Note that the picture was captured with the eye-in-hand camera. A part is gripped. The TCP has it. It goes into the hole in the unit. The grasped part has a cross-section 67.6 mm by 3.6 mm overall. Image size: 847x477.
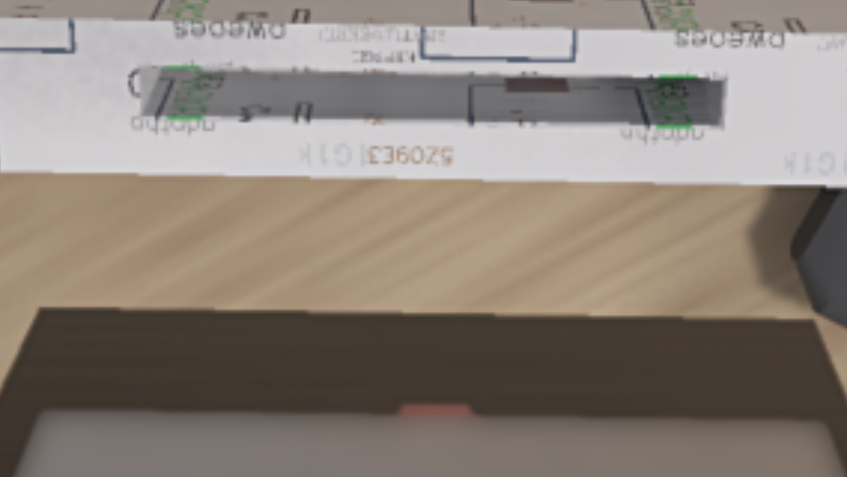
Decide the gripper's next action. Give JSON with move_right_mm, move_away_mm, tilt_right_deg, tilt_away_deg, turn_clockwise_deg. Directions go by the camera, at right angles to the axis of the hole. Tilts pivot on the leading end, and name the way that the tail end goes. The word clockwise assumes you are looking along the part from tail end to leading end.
{"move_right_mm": -0.1, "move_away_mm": 0.0, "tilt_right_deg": 0, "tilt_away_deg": 0, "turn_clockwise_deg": 0}
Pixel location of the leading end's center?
[428, 331]
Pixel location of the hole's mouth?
[432, 98]
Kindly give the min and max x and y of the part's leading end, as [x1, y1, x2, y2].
[39, 305, 814, 356]
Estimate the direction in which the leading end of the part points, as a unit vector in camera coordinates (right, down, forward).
[-0.02, -0.51, 0.86]
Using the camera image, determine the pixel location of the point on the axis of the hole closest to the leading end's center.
[428, 331]
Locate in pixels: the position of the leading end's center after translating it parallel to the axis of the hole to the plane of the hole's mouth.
[432, 98]
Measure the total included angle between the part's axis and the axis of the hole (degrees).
0
